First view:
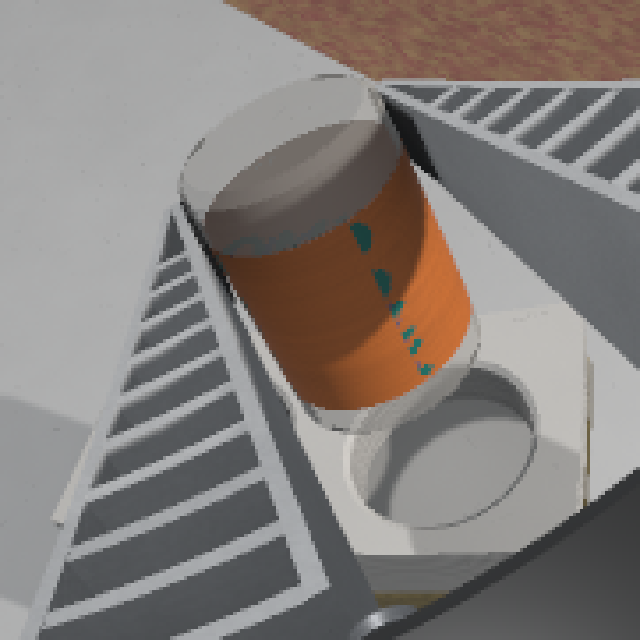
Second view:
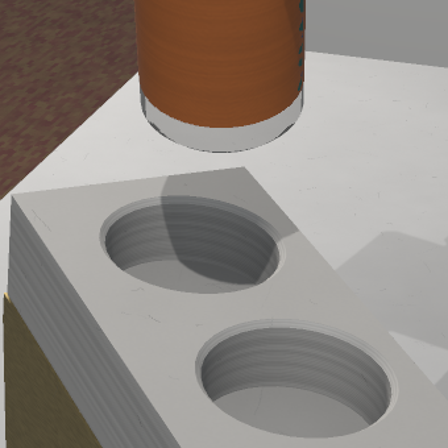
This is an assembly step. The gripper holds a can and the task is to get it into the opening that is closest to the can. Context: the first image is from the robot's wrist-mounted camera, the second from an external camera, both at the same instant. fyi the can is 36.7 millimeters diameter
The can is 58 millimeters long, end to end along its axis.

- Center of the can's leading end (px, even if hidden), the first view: (392, 366)
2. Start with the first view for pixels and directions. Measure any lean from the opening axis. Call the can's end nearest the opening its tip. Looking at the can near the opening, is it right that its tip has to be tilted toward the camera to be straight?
No
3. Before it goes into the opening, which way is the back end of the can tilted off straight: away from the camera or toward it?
The back end is tilted 13.6° away from the camera.
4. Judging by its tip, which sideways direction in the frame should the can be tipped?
Left
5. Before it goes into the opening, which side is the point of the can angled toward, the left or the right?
It's angled toward the right.
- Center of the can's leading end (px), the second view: (222, 105)
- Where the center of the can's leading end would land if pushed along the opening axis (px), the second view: (206, 247)
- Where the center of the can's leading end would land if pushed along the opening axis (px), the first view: (425, 449)
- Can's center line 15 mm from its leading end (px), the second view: (221, 52)
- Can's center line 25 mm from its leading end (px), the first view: (347, 275)
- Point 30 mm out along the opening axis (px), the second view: (205, 130)
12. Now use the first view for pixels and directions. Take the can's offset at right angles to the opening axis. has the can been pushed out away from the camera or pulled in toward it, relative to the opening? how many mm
pulled in toward the camera, 0.7 mm
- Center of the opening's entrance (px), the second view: (193, 242)
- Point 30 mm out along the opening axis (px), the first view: (415, 375)
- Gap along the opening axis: 37.5 mm
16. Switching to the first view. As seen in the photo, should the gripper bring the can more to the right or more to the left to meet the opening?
It should bring it more to the right.
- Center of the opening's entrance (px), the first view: (439, 440)
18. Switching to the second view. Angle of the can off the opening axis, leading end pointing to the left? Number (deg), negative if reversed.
-6.0
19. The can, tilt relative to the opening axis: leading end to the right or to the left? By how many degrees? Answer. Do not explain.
6.0 degrees right
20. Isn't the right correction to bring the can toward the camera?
No
